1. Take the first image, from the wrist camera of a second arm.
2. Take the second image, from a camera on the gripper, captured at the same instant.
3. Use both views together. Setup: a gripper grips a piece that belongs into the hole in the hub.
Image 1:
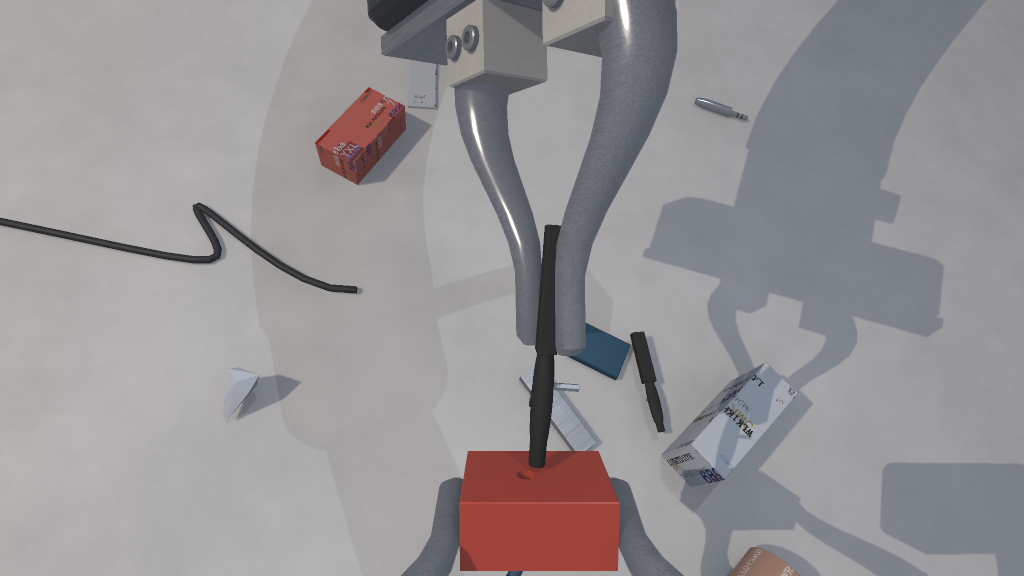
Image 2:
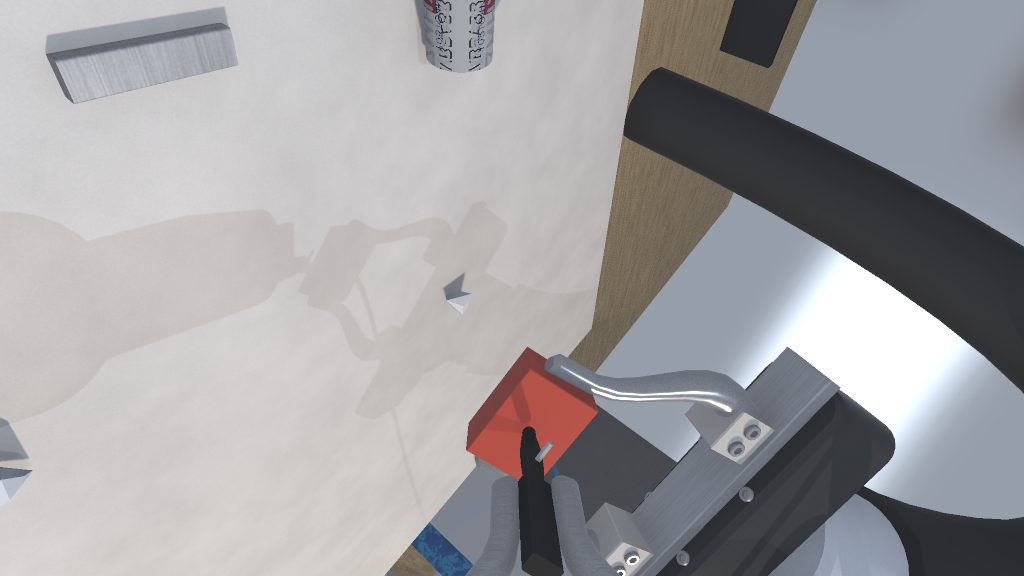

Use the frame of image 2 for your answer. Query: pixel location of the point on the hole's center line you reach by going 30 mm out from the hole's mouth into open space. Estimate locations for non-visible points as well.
(534, 504)

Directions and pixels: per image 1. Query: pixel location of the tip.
(536, 465)

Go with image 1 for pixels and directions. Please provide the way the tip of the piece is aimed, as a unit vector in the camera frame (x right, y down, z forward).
[-0.07, 0.99, 0.07]

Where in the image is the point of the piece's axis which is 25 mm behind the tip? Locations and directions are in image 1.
(544, 363)

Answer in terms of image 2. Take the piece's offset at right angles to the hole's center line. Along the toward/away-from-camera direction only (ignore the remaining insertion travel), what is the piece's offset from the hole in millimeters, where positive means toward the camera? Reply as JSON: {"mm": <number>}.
{"mm": 3}

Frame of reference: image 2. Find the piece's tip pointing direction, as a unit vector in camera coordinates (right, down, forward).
[-0.01, -0.22, 0.98]

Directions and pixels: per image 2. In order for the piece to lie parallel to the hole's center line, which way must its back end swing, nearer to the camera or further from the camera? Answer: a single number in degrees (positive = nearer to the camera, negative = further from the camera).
-5.5

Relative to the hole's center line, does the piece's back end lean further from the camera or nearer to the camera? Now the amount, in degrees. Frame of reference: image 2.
5.5 degrees nearer

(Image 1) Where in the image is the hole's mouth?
(526, 474)

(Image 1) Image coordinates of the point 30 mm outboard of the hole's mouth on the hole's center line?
(526, 352)

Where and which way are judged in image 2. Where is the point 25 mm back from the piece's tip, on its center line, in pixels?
(533, 477)

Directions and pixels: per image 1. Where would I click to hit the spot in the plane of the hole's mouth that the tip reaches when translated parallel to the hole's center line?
(536, 471)

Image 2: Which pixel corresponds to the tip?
(528, 432)

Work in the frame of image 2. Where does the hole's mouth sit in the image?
(528, 437)

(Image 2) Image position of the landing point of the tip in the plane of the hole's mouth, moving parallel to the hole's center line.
(528, 429)
